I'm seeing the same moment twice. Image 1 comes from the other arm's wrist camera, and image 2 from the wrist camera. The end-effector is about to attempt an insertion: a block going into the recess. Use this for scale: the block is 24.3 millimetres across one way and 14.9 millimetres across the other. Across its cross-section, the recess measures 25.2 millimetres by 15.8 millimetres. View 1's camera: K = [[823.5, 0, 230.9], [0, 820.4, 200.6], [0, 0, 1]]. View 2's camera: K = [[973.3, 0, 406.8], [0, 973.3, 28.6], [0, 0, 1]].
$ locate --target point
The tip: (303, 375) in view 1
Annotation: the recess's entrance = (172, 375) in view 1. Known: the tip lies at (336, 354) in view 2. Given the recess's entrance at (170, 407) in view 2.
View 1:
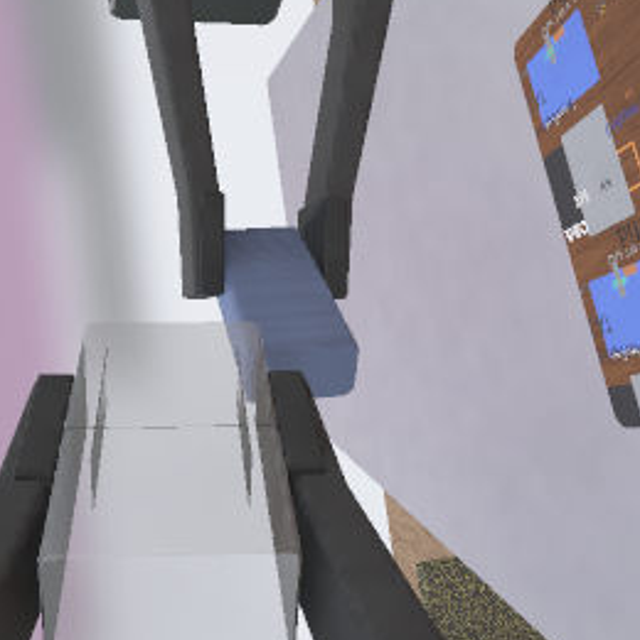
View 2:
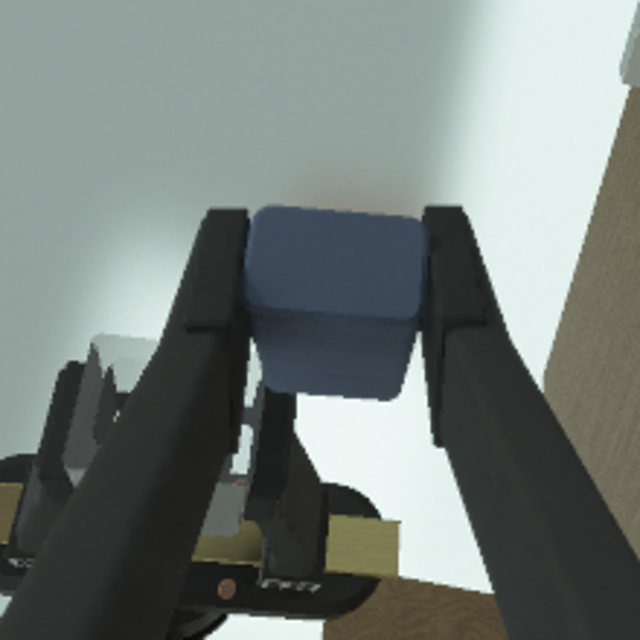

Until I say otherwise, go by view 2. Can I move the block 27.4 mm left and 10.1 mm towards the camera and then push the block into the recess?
No. Tilt the block's rear end 6.3 deg right and 5.4 deg away from the camera, pivoting on its tip. Then make that move, and slide it straight in.
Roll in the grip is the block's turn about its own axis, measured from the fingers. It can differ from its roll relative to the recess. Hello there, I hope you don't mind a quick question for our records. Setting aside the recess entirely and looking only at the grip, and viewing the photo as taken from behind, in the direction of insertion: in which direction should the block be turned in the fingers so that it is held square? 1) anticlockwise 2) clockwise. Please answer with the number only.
1
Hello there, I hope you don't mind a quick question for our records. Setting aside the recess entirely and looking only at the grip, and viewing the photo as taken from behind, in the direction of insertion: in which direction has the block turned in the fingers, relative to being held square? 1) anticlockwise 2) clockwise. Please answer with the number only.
2
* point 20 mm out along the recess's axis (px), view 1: (172, 322)
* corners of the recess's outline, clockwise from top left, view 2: (109, 355), (246, 370), (233, 461), (88, 446)
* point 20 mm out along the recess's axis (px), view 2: (168, 375)
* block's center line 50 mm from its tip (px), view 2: (336, 268)
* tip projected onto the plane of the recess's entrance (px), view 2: (328, 374)
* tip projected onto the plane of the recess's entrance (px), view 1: (312, 411)
